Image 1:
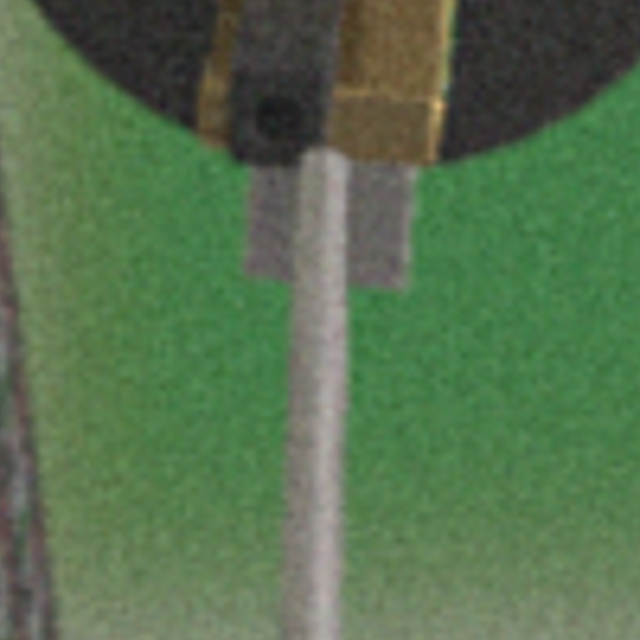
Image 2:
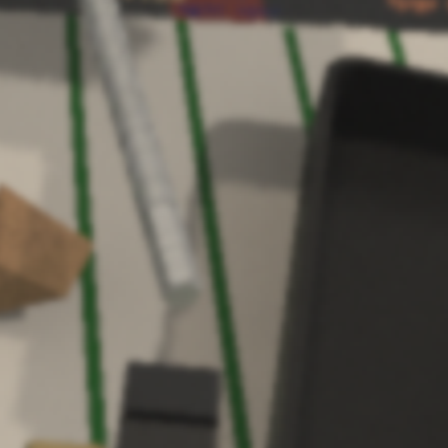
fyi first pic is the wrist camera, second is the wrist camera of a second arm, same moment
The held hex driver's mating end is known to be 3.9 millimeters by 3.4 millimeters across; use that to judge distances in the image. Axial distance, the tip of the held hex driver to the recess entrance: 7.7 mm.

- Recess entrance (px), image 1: (277, 120)
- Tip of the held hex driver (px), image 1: (322, 164)
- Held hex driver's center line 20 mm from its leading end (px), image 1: (317, 354)
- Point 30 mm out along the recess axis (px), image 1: (247, 296)
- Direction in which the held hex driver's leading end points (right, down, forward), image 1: [-0.03, -0.74, 0.67]
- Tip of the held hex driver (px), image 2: (183, 295)
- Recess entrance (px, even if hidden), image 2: (172, 392)
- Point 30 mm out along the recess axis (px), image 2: (195, 166)
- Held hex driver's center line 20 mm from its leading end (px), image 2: (138, 144)
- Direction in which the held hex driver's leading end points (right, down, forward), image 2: [0.27, 0.55, -0.79]
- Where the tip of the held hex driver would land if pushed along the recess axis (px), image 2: (176, 360)
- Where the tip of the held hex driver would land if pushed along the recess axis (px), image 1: (328, 122)
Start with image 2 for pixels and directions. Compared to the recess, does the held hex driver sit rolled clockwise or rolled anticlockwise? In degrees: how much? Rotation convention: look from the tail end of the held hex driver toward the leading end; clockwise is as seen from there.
Hard to tell from this view: somewhere between 30° clockwise and 1° anticlockwise. I'd look again from closer, or from another side.
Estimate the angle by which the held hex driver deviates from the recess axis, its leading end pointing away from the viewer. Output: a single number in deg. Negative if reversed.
3
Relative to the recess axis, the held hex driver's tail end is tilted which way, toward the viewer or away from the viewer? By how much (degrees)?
Toward, 3°
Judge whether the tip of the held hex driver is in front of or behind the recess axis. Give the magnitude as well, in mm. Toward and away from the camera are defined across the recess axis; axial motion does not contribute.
In front, 4.0 mm
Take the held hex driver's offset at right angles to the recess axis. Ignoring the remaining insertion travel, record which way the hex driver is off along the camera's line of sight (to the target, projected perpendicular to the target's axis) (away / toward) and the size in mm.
Toward, 4.0 mm
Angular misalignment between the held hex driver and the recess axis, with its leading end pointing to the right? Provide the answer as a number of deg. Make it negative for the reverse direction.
17
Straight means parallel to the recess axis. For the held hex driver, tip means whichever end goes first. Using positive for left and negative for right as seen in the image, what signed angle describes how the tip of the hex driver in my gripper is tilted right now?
-17°
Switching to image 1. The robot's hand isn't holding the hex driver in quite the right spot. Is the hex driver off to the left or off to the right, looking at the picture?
It's off to the right.
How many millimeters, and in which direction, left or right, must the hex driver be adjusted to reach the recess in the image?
4.0 mm, left
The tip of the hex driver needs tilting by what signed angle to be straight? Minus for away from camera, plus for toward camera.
-17°
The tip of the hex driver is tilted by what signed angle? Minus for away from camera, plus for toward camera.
+17°
